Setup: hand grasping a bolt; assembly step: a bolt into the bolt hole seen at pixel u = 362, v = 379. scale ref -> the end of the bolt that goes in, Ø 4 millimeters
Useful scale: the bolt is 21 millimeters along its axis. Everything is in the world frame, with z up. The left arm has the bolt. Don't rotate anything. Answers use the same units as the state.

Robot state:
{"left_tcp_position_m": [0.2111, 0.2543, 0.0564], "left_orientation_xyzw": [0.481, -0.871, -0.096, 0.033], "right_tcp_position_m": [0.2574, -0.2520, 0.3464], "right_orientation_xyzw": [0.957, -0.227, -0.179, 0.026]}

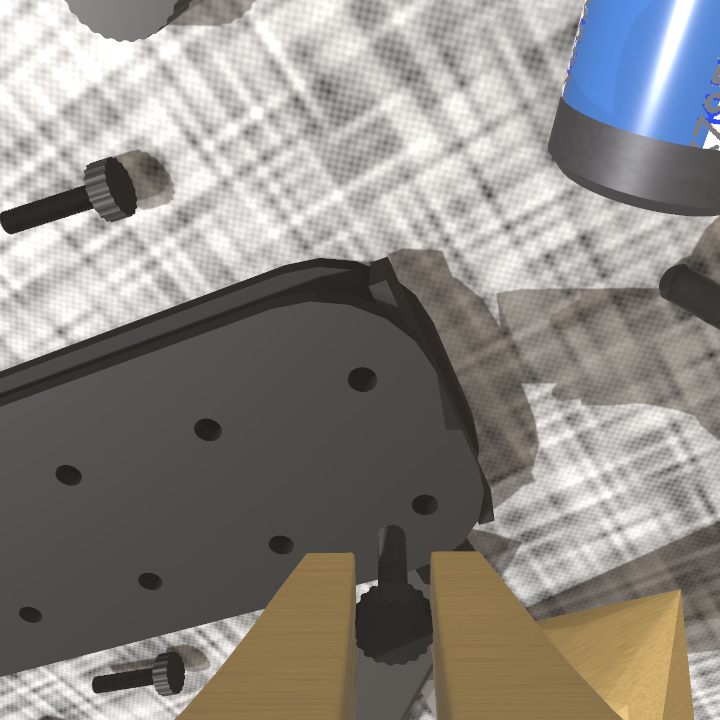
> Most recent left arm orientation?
[0.481, -0.871, -0.096, 0.033]
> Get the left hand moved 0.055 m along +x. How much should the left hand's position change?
[0.0550, 0.0000, 0.0000]
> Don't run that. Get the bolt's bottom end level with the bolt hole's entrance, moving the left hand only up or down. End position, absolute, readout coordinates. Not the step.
[0.2111, 0.2543, 0.0315]
